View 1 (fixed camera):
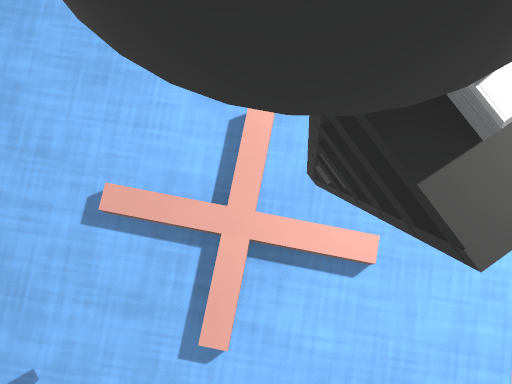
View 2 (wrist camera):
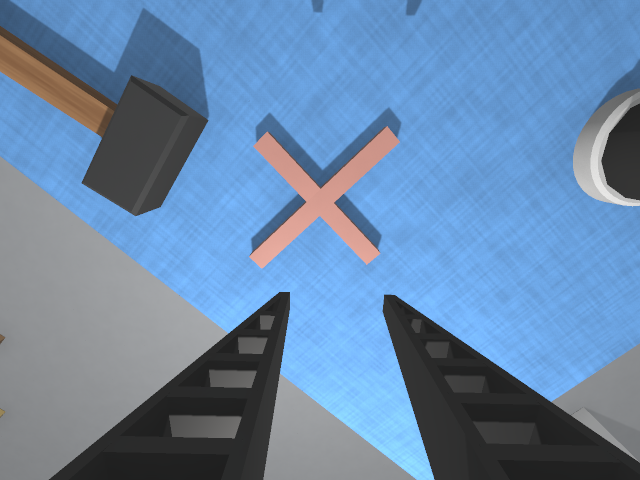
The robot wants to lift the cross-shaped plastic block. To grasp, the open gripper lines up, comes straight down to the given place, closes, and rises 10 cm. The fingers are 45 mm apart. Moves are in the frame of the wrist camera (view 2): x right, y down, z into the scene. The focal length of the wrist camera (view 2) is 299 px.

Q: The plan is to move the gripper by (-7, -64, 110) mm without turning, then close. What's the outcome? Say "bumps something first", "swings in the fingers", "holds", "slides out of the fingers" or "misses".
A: holds

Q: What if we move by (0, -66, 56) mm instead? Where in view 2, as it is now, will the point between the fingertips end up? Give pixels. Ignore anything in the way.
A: (332, 186)

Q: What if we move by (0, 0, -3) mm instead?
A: (337, 303)

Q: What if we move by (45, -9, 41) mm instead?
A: (405, 273)

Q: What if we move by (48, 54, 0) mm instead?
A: (435, 413)
